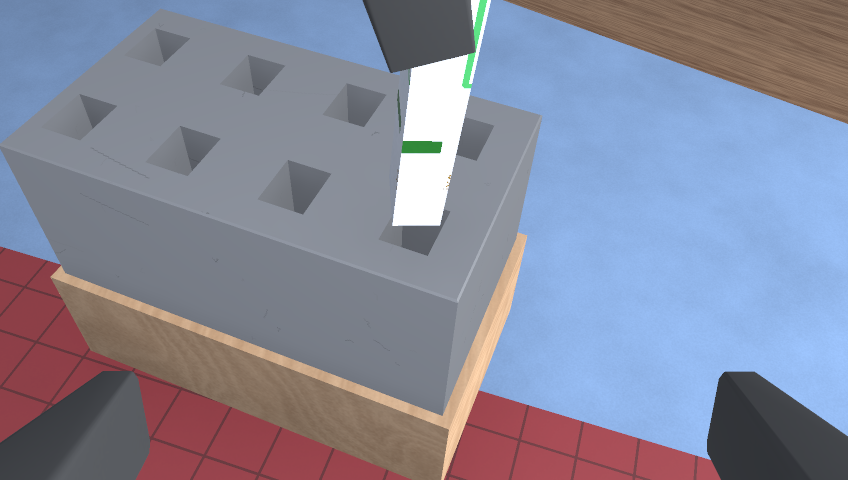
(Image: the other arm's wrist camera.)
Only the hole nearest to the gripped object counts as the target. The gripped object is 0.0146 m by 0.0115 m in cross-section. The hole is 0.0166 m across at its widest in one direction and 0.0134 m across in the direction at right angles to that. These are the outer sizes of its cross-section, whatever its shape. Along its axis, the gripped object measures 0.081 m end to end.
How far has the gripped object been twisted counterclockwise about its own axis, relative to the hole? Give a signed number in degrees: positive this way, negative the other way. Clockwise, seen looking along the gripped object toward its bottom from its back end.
26.6
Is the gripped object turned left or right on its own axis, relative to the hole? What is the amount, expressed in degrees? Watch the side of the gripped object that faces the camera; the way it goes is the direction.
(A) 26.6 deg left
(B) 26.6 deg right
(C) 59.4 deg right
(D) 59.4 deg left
B
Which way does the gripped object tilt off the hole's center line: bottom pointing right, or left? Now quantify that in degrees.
3.6 deg left
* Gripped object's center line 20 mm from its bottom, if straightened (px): (417, 139)
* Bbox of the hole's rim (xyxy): [378, 196, 450, 255]
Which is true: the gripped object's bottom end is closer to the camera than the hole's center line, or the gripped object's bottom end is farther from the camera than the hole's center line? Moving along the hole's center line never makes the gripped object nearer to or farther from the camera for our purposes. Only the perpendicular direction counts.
Closer
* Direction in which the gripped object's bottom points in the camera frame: [-0.10, 0.52, 0.85]
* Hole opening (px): (415, 225)
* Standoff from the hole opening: 11.4 mm
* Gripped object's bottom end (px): (413, 201)
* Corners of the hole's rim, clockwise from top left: (403, 196), (450, 211), (427, 255), (378, 239)
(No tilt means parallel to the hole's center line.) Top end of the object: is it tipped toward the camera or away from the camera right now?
toward
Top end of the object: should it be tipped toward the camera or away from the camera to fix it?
away
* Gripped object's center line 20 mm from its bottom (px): (422, 150)
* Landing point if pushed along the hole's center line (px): (412, 232)
